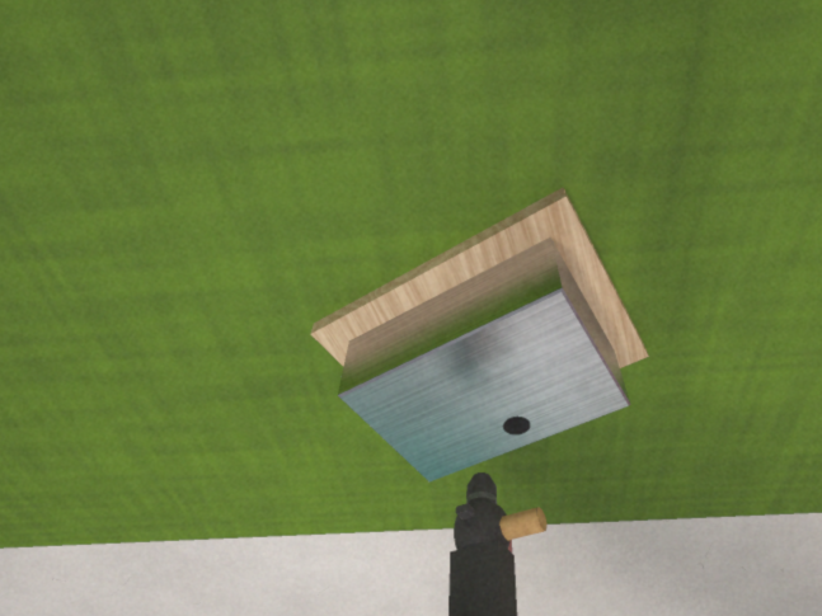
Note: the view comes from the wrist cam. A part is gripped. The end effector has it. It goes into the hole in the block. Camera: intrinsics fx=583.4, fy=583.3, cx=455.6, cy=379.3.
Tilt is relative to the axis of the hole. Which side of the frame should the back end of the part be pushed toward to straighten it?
Right

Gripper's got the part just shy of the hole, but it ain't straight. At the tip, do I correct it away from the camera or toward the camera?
Away

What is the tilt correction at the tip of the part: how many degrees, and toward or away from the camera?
4° away from the camera

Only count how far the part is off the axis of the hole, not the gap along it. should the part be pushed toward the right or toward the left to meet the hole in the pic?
toward the right

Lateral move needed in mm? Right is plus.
10.3 mm

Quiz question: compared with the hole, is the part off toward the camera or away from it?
Toward it

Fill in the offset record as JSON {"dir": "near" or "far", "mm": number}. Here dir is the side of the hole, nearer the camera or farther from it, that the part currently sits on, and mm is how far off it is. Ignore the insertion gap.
{"dir": "near", "mm": 2.8}
